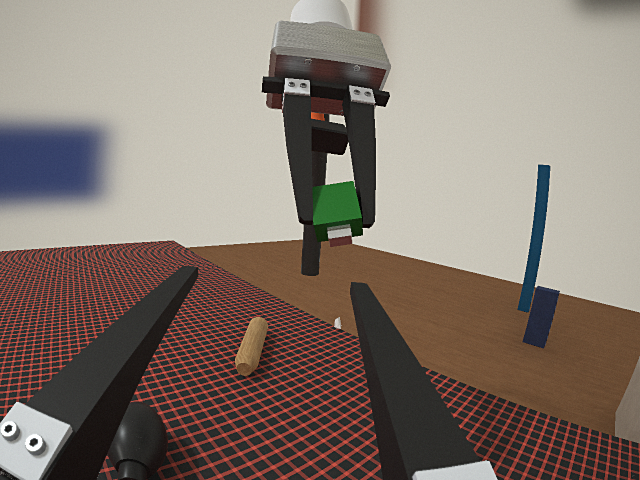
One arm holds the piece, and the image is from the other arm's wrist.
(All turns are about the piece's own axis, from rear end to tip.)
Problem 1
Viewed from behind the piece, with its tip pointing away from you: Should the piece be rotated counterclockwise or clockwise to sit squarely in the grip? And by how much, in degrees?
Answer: 18 deg counterclockwise
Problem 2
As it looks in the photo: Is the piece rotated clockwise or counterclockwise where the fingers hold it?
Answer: Counterclockwise
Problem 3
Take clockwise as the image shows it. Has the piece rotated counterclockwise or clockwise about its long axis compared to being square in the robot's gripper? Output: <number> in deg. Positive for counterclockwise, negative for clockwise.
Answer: +18
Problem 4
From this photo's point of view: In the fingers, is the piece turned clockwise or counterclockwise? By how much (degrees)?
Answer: 18 deg counterclockwise
